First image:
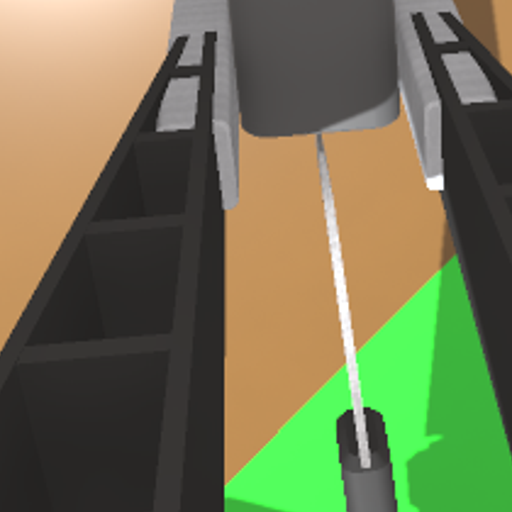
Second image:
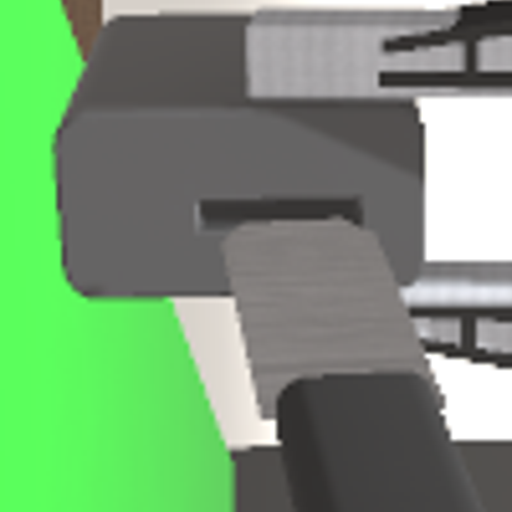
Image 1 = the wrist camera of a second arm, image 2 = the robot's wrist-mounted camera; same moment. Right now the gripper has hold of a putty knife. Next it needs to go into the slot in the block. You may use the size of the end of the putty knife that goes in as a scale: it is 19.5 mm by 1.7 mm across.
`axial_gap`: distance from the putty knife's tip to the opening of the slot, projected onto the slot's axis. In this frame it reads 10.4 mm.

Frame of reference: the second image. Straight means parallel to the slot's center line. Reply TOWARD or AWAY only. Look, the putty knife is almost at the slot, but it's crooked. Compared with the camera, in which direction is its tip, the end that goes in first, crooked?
TOWARD
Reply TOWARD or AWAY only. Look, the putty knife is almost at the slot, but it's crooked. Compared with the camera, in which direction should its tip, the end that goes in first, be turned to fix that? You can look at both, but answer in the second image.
AWAY
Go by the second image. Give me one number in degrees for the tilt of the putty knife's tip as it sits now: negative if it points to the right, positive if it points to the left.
+6°
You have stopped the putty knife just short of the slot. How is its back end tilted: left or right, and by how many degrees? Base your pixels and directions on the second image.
Right, 6°
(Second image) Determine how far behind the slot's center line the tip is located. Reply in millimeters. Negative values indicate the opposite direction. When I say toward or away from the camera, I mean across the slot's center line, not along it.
-1.8
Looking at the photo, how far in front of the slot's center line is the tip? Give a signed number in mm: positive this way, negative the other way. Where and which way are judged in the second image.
1.8
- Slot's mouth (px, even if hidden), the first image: [324, 78]
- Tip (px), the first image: [319, 137]
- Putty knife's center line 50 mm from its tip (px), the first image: [354, 383]
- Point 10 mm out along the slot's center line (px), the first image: [328, 129]
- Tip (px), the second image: [293, 223]
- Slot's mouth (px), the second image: [279, 215]
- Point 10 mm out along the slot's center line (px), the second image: [279, 236]
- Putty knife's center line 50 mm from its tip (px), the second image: [341, 371]
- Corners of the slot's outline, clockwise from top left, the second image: [198, 204], [357, 199], [358, 226], [200, 231]
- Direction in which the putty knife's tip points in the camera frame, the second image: [-0.16, -0.45, 0.88]
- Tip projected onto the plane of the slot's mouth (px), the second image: [293, 202]
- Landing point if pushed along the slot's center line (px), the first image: [314, 84]
